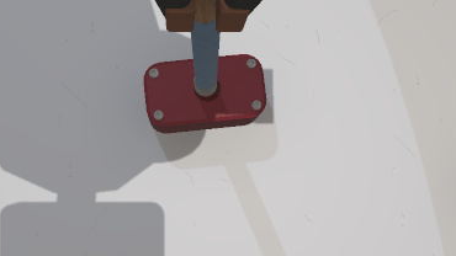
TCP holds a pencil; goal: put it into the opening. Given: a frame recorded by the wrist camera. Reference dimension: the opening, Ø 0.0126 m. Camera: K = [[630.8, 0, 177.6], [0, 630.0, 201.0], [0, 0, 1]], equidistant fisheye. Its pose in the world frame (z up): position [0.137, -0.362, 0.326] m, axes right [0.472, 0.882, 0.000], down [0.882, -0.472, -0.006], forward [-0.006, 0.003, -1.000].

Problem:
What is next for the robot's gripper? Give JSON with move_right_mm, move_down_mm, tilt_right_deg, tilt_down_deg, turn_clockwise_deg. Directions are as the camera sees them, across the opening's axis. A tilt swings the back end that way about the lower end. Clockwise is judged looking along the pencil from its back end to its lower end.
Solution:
{"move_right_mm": 1.2, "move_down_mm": -0.3, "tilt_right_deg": 3, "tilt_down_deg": 0, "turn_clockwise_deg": 0}
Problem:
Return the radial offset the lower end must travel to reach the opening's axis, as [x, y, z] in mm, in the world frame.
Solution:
[0.3, 1.2, 0.0]
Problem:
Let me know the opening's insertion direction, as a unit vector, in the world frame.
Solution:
[0.00, 0.00, -1.00]
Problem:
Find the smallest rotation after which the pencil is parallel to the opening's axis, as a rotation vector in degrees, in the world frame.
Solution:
[-2, 1, 0]
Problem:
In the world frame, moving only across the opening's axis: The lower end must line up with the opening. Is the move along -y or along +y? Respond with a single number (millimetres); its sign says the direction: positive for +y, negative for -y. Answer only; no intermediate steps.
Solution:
1
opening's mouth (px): (207, 88)
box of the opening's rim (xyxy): [194, 75, 220, 101]
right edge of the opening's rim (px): (220, 88)
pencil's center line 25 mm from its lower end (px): (205, 74)
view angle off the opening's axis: 11.0°
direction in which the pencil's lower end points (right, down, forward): [0.04, 0.01, 1.00]
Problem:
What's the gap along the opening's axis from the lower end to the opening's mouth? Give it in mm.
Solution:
Hard to tell from nearly end-on: about 3 to 34 mm. A look from the side would settle it.
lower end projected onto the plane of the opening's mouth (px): (204, 88)
